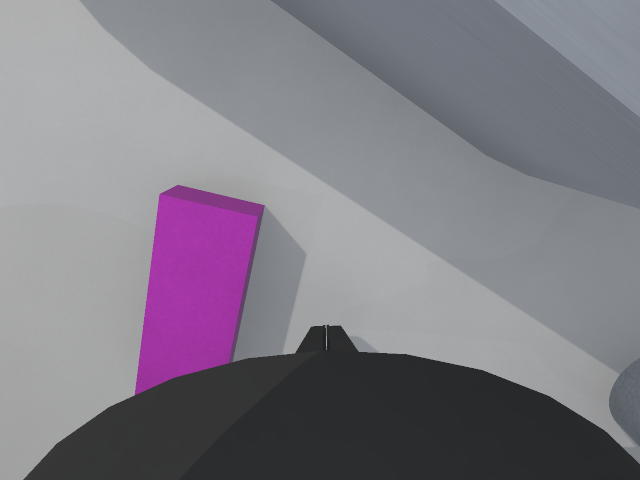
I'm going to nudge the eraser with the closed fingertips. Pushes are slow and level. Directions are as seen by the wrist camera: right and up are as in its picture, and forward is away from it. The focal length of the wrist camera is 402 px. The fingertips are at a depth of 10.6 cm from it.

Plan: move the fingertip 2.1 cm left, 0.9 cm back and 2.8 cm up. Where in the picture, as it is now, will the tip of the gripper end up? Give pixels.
(238, 227)

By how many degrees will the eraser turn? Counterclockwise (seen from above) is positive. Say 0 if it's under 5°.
15

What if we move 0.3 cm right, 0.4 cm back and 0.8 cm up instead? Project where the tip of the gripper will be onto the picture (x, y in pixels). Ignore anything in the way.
(336, 304)
